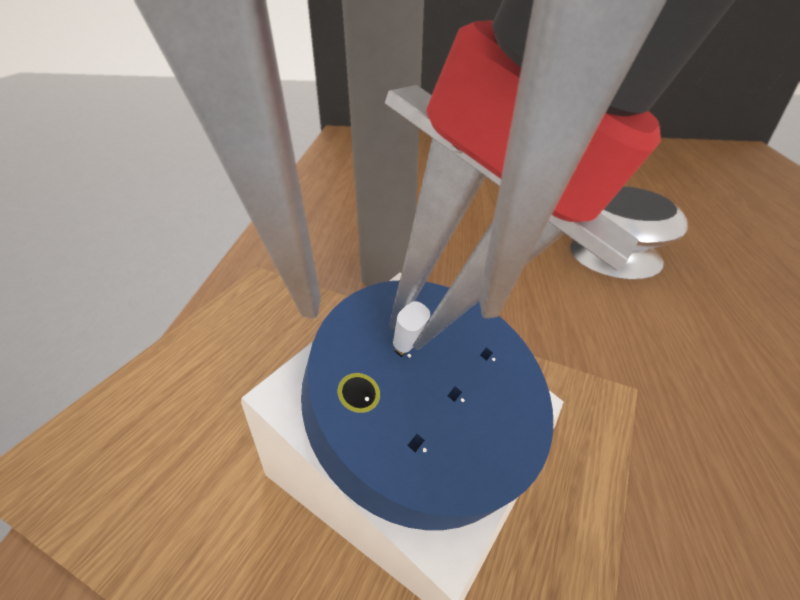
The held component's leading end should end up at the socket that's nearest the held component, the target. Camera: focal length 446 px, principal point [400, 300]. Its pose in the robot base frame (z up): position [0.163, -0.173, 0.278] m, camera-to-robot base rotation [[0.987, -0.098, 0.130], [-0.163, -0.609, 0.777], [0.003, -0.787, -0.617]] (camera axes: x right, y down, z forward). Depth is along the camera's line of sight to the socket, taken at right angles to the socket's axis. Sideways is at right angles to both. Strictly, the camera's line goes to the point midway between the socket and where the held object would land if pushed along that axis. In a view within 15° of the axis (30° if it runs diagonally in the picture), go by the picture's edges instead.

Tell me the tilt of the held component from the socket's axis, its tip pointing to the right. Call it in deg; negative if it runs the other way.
5

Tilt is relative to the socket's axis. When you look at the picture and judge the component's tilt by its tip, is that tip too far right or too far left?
The tip is too far right.

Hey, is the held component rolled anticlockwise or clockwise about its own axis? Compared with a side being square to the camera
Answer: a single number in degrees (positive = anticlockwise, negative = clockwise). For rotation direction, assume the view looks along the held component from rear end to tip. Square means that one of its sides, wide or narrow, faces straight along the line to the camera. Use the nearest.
-22

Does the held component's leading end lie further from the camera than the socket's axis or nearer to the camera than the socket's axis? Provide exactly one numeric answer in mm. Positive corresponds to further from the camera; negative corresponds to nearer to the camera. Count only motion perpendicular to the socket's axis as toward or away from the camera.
-0.1

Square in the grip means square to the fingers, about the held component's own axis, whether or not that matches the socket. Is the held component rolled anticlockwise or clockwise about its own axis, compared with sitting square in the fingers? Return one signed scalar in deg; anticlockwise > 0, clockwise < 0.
0

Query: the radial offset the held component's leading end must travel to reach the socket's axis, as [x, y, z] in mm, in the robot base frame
[0.1, 0.0, 0.0]

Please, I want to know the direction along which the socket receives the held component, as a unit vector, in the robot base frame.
[-0.25, 0.25, -0.94]

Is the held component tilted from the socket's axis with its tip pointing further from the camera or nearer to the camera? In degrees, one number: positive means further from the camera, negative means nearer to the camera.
10
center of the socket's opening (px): [402, 349]
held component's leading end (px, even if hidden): [403, 347]
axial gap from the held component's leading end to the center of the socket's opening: 2.3 mm
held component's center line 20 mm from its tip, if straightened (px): [413, 328]
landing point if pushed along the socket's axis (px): [401, 349]
